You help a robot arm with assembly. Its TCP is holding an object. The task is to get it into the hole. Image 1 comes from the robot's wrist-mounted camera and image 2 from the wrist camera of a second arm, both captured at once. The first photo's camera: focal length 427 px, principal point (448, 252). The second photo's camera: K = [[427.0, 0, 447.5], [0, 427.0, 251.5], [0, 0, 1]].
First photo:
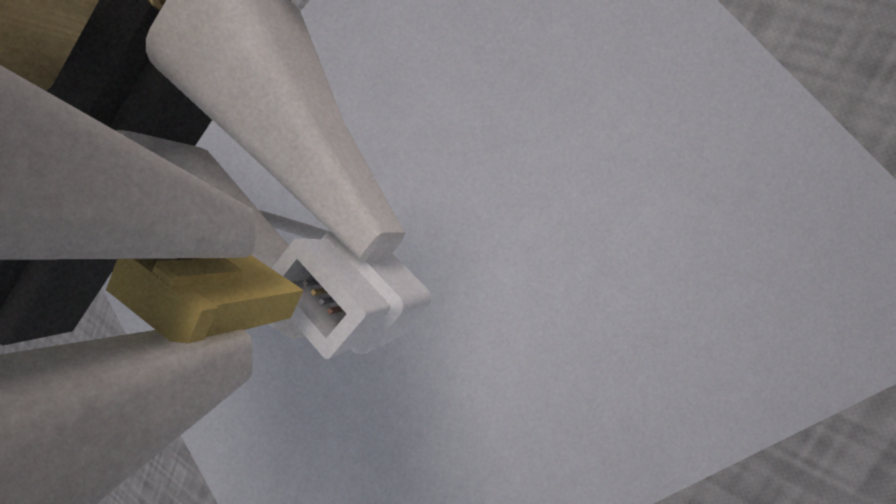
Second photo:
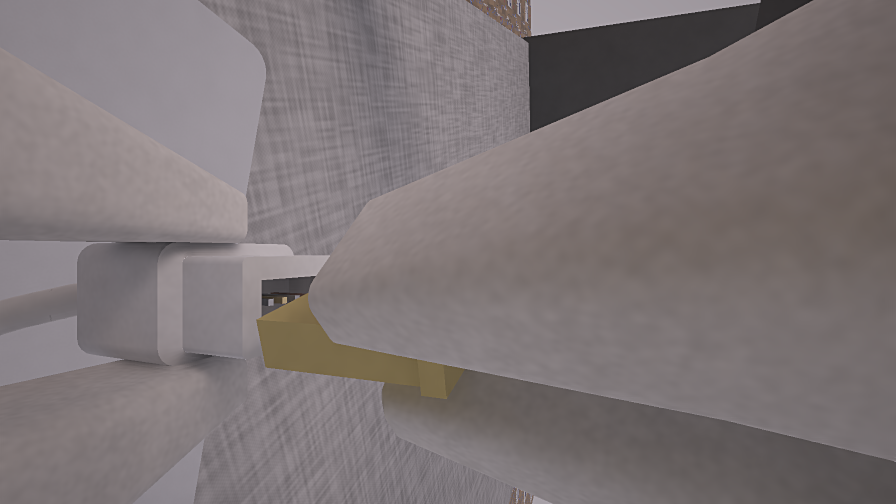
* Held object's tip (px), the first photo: (269, 284)
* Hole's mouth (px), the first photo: (311, 298)
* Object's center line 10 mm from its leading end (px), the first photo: (211, 291)
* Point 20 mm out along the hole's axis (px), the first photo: (192, 318)
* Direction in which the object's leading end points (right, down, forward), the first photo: [0.30, -0.02, 0.95]
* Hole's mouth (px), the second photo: (301, 299)
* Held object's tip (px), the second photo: (299, 319)
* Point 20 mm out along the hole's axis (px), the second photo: (471, 308)
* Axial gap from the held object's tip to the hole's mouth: 0.0037 m
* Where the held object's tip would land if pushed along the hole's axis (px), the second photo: (270, 317)
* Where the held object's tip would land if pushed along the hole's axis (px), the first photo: (287, 282)

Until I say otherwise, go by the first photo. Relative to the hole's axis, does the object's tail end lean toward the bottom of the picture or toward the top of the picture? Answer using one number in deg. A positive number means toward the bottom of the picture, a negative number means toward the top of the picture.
1

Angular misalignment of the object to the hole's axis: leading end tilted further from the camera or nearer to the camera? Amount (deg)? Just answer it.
Further, 1°

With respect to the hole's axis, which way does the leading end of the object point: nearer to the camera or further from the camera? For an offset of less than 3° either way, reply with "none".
none

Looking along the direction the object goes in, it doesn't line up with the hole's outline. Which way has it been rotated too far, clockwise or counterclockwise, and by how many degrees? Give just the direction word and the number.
counterclockwise 14

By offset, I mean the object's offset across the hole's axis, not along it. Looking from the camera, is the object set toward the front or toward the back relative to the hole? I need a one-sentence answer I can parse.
It is set toward the back.

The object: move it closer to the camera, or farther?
Closer

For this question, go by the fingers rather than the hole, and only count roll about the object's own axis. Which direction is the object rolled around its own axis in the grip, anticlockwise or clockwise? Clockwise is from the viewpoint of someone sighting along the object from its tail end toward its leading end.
Clockwise
